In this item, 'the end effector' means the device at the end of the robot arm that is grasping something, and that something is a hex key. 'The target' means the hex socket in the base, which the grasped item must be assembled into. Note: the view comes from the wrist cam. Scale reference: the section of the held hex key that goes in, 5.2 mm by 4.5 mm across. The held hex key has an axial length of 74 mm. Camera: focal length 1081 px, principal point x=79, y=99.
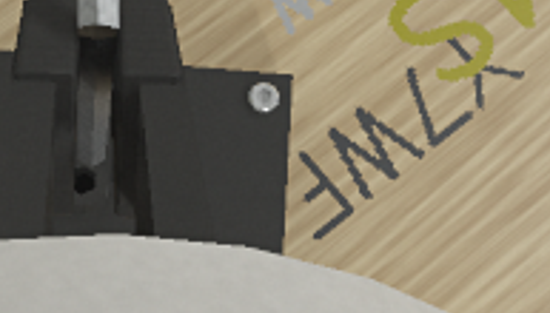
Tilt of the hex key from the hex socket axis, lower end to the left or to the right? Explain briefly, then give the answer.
Lower end at x=92, y=153
50 mm back along its center line: x=95, y=66
If it were straight, that would be at x=76, y=56
The difference has a component of 19.5 px to the right
At about 7.49 px/mm, that's 19.5 / 7.49 = 2.6 mm
Its rear end leans asin(2.6 / 50) = 3° that way, so its lower end points to the left
Answer: Left

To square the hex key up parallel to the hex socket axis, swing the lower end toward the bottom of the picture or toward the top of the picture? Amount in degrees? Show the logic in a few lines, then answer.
Lower end at x=92, y=153
50 mm back along its center line: x=95, y=66
If it were straight, that would be at x=76, y=56
The difference has a component of 10.1 px toward the bottom of the picture
At about 7.04 px/mm, that's 10.1 / 7.04 = 1.4 mm
Its rear end leans asin(1.4 / 50) = 2° that way, so its lower end points toward the top of the picture
Answer: 2 degrees down

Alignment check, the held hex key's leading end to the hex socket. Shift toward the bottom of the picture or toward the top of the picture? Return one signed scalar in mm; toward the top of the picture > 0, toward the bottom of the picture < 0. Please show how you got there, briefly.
Lower end at x=92, y=153, hex socket at x=82, y=180
Gap along the axis ≈ 10.7 mm
Pushed straight in, it lands at x=94, y=167
Its miss has a component of 12.0 px toward the top of the picture
Scale that way ≈ 5.2 px/mm
Offset = 12.0 / 5.2 = 2.3 mm
Answer: -2.3

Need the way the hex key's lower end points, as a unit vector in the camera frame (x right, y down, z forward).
[0.00, 0.28, 0.96]

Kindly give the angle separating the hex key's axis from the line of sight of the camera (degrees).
13

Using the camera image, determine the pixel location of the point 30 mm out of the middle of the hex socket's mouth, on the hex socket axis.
x=72, y=136
